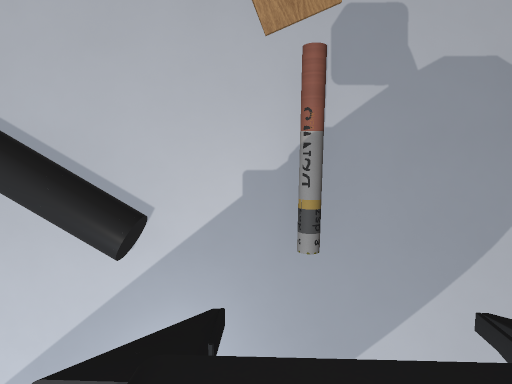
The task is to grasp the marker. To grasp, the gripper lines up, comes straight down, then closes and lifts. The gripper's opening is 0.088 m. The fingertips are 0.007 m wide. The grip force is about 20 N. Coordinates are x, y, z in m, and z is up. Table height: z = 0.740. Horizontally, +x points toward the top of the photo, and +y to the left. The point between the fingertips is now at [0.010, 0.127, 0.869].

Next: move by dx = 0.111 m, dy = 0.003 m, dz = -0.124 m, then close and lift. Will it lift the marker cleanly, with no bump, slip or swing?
Yes

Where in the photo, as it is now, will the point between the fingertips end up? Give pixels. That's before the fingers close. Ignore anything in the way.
[309, 75]

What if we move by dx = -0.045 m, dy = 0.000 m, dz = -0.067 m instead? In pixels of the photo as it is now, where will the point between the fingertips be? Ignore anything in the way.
[319, 336]

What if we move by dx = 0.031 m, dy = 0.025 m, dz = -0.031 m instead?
[278, 215]

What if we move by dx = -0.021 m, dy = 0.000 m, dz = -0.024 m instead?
[333, 337]

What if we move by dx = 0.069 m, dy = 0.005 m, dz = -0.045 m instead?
[320, 129]
